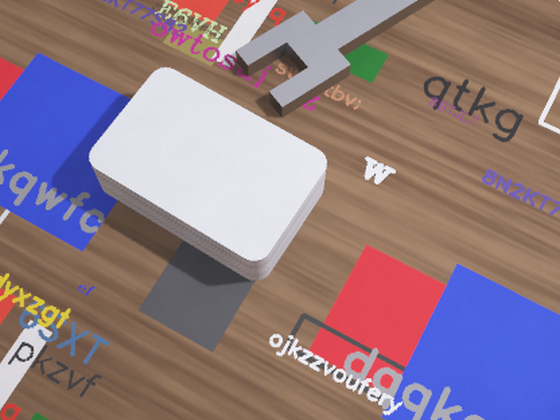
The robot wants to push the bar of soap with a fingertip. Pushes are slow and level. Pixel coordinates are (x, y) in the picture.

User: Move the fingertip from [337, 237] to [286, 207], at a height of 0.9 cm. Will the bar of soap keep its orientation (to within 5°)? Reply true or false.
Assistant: true
